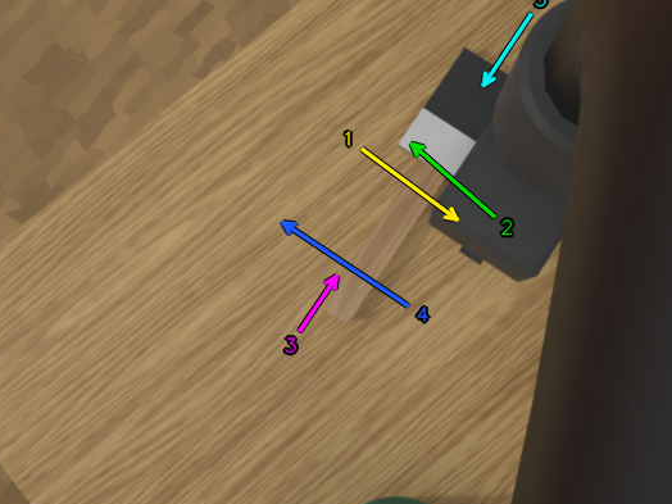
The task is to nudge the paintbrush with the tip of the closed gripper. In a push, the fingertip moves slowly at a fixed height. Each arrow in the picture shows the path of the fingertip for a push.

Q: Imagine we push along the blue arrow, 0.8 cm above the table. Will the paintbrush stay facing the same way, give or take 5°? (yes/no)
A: no
